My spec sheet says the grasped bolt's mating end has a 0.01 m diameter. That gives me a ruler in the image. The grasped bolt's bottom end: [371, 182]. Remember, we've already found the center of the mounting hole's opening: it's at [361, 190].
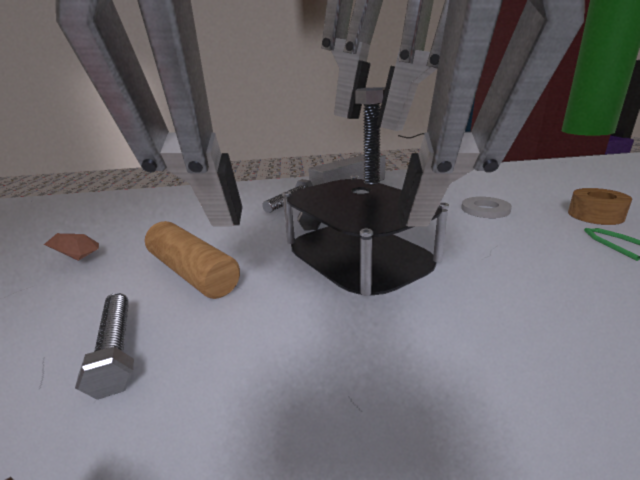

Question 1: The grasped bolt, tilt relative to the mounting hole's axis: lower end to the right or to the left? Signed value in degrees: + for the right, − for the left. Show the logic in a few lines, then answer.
Lower end at [371, 182]
50 mm back along its center line: [372, 91]
If it were straight, that would be at [372, 91]
The difference has a component of 0.9 px to the left
At about 1.89 px/mm, that's 0.9 / 1.89 = 0.5 mm
Its top leans asin(0.5 / 50) = 1° that way, so its lower end points to the right
Answer: +1

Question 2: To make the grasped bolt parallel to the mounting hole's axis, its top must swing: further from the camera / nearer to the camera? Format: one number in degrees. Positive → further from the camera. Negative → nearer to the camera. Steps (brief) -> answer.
If it were straight, the grasped bolt would be seen about 73° from end-on
It's seen about 74° from end-on
Its top leans 74 - 73 = 1° further from the camera, so its lower end points nearer to the camera
Answer: -1

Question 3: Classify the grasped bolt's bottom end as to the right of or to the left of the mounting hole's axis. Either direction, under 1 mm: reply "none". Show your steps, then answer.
Lower end at [371, 182], mounting hole at [361, 190]
Gap along the axis ≈ 4.8 mm
Pushed straight in, it lands at [371, 190]
Its miss has a component of 10.5 px to the right
Scale that way ≈ 1.67 px/mm
Offset = 10.5 / 1.67 = 6.3 mm
Answer: right
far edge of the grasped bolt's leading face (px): [371, 180]
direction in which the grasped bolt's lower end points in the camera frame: [0.06, 0.91, 0.42]
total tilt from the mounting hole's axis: 1 degree
